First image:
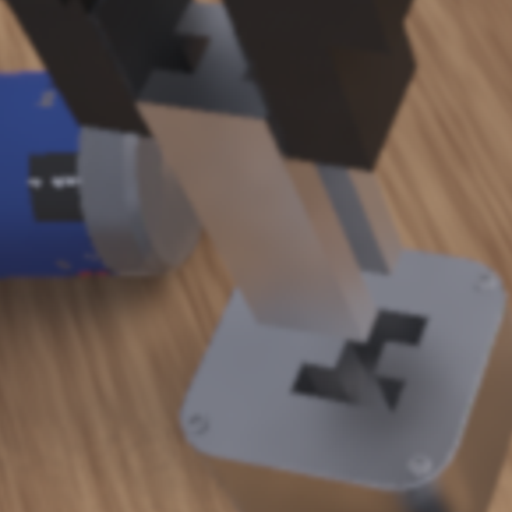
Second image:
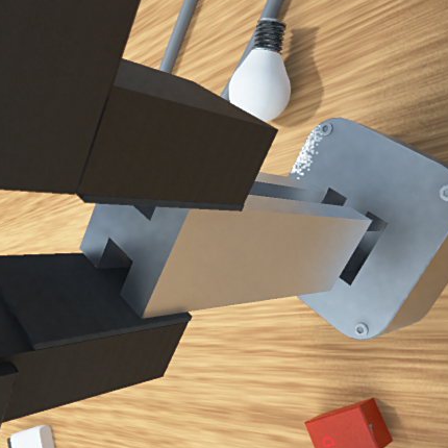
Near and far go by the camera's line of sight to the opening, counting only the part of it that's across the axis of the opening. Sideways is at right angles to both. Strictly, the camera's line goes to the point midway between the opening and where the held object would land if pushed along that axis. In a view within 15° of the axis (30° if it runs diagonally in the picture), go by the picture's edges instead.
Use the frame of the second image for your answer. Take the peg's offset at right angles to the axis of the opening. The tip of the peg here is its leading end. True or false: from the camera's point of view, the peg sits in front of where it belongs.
True
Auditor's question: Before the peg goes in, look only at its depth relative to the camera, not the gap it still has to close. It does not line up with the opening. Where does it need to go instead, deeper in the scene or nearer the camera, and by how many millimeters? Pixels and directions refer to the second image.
Deeper in the scene, 4 mm
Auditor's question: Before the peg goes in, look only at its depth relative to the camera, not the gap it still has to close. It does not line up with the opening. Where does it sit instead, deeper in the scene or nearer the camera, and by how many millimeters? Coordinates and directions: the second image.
Nearer the camera, 4 mm
